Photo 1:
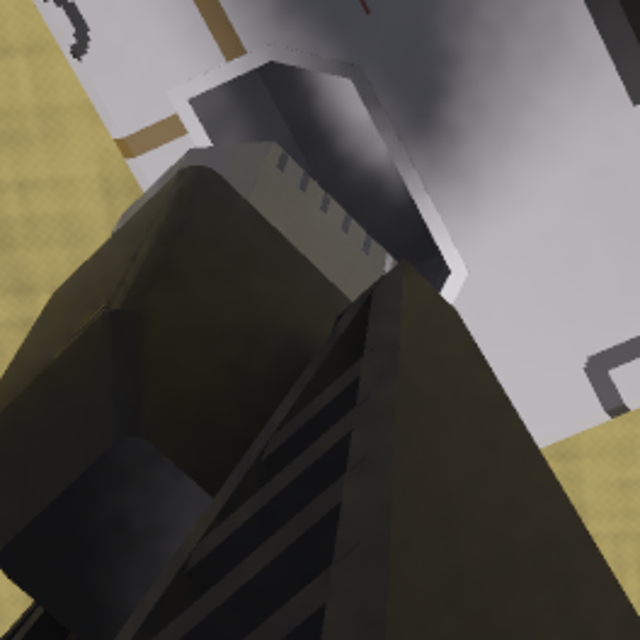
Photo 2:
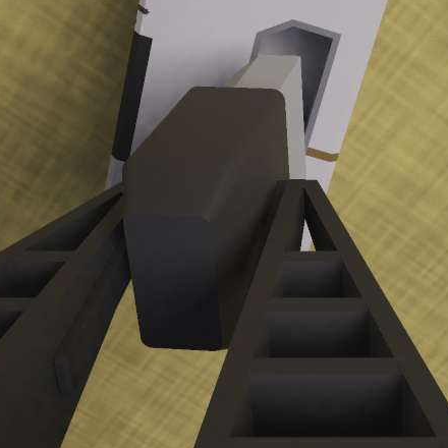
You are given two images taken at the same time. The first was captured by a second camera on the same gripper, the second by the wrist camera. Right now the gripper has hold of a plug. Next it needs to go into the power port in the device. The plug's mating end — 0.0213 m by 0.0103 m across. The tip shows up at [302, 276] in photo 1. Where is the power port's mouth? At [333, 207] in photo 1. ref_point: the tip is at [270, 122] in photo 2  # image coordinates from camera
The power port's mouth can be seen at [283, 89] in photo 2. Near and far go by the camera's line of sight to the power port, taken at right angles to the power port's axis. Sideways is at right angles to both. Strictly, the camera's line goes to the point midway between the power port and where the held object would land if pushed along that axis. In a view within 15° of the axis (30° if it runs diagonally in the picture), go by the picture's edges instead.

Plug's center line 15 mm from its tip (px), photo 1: [278, 358]
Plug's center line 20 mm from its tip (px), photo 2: [238, 176]
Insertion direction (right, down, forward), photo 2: [0.01, -0.48, 0.88]
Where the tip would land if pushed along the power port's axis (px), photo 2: [281, 89]
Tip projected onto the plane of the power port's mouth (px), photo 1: [337, 206]
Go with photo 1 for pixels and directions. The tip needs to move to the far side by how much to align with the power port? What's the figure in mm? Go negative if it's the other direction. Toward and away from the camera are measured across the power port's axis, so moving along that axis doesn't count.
0.2
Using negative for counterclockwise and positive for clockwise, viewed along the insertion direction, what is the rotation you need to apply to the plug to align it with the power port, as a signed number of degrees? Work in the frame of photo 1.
+18°
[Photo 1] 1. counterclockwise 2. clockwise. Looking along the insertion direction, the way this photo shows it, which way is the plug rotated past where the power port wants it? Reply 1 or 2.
1
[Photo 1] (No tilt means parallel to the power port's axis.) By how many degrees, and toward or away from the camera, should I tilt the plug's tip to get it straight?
4 degrees, toward the camera.
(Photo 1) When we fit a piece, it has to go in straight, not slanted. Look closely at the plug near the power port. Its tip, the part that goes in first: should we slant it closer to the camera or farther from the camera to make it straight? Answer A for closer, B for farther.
A
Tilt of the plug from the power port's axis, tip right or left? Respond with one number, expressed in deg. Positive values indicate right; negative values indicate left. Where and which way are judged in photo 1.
-3
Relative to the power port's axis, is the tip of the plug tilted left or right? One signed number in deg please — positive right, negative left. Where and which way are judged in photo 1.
-3
